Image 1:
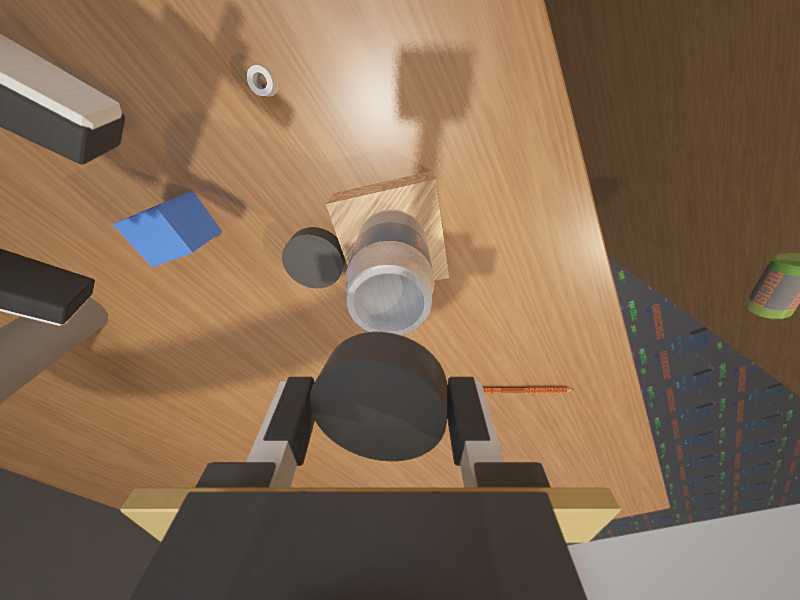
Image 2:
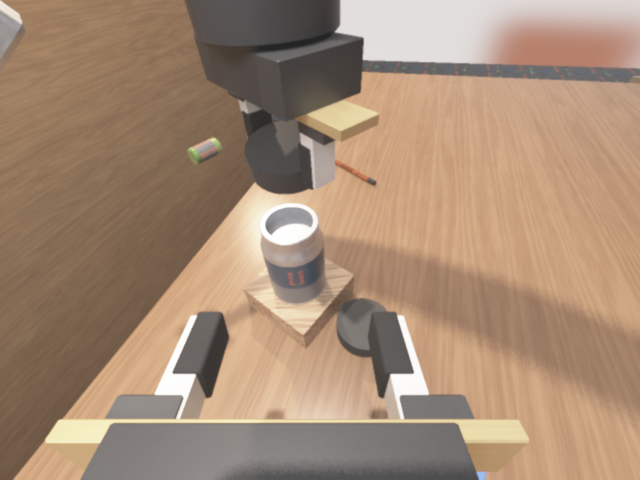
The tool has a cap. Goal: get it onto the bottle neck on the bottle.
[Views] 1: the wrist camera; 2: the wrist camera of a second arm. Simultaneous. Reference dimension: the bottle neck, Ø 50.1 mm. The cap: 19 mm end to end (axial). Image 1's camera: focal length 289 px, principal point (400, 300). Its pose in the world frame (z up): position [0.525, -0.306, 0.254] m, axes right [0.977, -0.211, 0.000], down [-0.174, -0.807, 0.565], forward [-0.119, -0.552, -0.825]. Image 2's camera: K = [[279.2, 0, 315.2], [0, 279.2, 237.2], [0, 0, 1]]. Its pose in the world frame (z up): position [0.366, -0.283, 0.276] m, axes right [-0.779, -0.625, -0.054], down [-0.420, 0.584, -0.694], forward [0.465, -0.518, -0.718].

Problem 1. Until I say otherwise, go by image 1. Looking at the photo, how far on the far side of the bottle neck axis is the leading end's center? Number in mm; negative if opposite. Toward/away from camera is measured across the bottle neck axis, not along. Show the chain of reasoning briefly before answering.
Image 1: leading end at (385, 382), bottle neck at (388, 304)
Image 2: leading end at (288, 166), bottle neck at (288, 221)
Let g be the gap along the axis, d the offset away from image 1's camera, and s the offset to the right in image 1
s ≈ 0.5 mm
In image 1 it looks 35.0 mm out along the axis: 0.58 g + 0.82 d = 35.0
In image 2 it looks 6.5 mm across the axis (right is positive): 0.91 d - 0.43 s = 6.5
Solving: g = 49.9 mm, d = 7.4 mm
Answer: 7.4
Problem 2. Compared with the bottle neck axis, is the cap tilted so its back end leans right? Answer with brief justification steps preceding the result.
Leading end at (385, 382)
10 mm back along its center line: (380, 399)
If it were straight, that would be at (384, 401)
The difference has a component of 3.8 px left
At about 2.4 px/mm, that's 3.8 / 2.4 = 1.6 mm
Its back end leans asin(1.6 / 10) = 9° that way, so its leading end points right
Answer: no
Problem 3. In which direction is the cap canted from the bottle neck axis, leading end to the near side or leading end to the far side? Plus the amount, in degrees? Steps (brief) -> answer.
Leading end at (385, 382)
10 mm back along its center line: (380, 399)
If it were straight, that would be at (384, 401)
The difference has a component of 1.7 px to the near side
At about 1.5 px/mm, that's 1.7 / 1.5 = 1.1 mm
Its back end leans asin(1.1 / 10) = 6° that way, so its leading end points to the far side
Answer: 6° to the far side
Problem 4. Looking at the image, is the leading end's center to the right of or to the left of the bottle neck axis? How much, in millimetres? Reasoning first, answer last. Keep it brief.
Leading end at (385, 382), bottle neck at (388, 304)
Gap along the axis ≈ 50.1 mm
Pushed straight on, it lands at (388, 314)
Its miss has a component of 0.8 px right
Scale that way ≈ 1.72 px/mm
Offset = 0.8 / 1.72 = 0.5 mm
Answer: 0.5 mm right
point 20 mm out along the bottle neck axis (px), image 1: (387, 326)
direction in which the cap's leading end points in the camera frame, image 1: [0.15, -0.45, 0.88]
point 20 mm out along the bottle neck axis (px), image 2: (285, 203)
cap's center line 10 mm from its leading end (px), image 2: (286, 155)
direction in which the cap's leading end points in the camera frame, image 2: [0.06, 0.54, 0.84]
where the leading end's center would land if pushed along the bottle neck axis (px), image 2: (296, 217)
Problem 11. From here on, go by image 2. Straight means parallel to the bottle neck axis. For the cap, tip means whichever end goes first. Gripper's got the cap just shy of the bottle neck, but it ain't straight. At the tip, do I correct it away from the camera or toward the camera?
Toward
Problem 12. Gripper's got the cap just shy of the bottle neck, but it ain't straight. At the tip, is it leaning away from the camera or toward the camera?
Away
